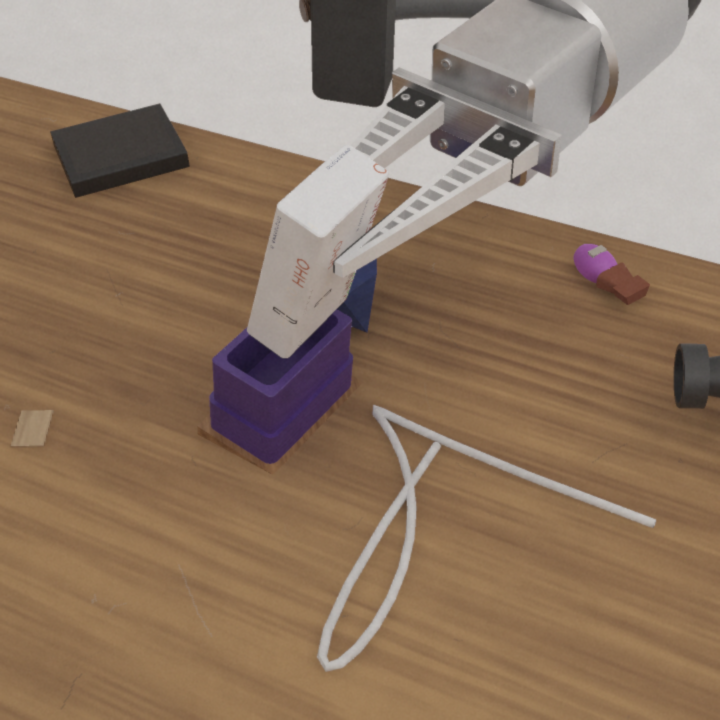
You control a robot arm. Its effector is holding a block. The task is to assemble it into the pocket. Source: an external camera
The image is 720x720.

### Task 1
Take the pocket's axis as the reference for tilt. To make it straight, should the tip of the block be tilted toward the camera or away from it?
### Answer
The tip should be tilted 7° toward the camera.
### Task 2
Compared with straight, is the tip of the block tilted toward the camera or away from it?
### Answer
The tip is tilted 7° away from the camera.
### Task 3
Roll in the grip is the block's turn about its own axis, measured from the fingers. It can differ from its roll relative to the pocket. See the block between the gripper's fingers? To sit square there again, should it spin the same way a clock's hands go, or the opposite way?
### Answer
It should spin the same way as a clock's hands, by 5°.
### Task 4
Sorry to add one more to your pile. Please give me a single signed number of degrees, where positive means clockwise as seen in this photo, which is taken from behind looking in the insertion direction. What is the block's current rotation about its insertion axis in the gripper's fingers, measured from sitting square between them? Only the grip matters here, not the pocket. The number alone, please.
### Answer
-5
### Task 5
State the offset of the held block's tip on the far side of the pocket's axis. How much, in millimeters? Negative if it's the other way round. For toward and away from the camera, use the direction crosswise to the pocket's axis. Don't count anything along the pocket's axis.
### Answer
4.2
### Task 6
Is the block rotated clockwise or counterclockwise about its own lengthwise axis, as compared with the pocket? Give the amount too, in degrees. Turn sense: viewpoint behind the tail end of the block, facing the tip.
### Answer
2° counterclockwise
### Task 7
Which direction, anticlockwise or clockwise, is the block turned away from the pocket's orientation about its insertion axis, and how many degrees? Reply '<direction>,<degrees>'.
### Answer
anticlockwise,2
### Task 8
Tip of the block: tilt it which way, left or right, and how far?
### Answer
9° to the right
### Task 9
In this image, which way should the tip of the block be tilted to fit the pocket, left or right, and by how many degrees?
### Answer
Right, 9 degrees
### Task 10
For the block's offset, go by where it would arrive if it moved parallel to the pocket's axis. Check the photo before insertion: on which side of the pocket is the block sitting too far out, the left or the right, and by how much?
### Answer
The right, 5.7 mm
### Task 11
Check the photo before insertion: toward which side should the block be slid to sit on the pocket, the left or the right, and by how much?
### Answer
The left, 5.7 mm
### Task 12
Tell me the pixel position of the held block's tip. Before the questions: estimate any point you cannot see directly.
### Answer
(297,313)
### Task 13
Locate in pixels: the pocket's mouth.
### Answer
(283,338)
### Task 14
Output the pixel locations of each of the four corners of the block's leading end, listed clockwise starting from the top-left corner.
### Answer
(246,331), (309,270), (346,296), (285,359)
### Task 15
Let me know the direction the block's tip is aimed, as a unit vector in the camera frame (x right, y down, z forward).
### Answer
[-0.22, 0.56, 0.80]
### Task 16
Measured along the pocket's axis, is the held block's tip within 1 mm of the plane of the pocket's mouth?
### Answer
no
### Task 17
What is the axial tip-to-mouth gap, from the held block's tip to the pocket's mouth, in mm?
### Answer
11.4
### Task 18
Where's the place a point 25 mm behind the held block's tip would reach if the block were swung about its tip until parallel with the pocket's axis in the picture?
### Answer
(299,271)
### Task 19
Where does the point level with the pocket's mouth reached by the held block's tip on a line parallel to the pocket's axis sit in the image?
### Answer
(297,332)
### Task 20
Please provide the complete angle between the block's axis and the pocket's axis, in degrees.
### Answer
11
